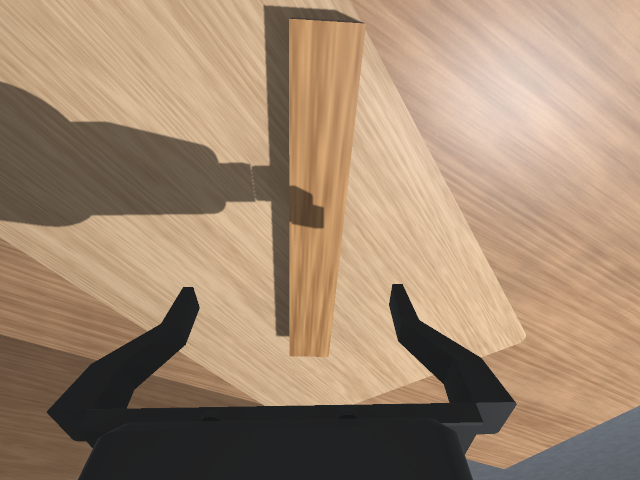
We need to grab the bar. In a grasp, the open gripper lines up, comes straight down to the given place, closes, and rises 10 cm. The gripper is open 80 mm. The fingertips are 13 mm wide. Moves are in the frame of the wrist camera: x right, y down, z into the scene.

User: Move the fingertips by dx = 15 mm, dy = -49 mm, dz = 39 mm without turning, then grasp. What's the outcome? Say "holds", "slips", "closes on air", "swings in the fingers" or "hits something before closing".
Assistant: holds

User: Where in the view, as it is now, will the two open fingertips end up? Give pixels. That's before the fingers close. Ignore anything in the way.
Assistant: (252, 192) and (402, 190)

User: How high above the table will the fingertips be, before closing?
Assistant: 6 mm

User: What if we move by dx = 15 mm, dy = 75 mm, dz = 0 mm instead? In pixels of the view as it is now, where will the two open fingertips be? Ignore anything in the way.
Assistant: (233, 479) and (426, 475)

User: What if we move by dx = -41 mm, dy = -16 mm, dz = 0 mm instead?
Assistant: (97, 258) and (291, 256)

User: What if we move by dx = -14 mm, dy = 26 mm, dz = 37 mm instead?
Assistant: (197, 334) and (349, 332)

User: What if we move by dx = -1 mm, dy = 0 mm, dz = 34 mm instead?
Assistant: (218, 286) and (374, 284)

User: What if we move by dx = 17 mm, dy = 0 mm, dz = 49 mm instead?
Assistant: (259, 282) and (401, 280)

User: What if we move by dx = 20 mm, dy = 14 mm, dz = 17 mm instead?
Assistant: (252, 322) and (424, 320)

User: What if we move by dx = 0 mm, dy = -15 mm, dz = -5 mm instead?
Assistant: (192, 261) and (392, 258)

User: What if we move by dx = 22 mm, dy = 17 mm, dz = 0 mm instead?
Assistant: (250, 338) and (443, 335)
